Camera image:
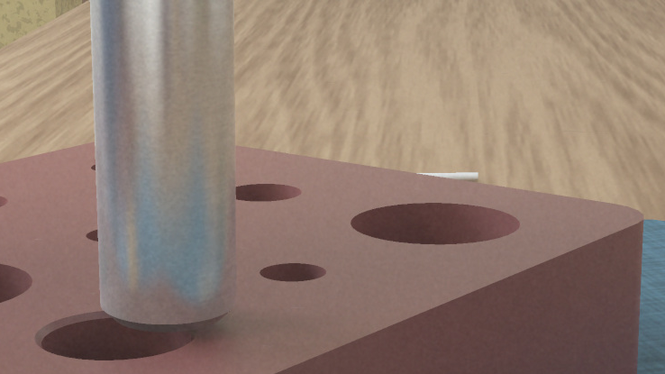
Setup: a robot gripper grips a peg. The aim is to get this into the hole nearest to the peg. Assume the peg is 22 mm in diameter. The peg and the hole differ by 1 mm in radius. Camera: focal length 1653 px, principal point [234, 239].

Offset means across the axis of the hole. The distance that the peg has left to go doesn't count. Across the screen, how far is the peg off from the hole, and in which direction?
8.5 mm to the right
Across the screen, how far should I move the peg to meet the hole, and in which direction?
8.5 mm to the left
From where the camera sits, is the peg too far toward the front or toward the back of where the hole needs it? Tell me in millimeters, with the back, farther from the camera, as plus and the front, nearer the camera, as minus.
+3.4 mm
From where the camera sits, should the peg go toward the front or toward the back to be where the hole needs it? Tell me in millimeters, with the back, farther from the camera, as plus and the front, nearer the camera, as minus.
-3.4 mm
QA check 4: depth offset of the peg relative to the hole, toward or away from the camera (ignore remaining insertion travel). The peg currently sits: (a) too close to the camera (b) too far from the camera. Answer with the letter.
b
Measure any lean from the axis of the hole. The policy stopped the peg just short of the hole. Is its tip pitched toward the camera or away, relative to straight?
Its tip is pitched away from the camera.
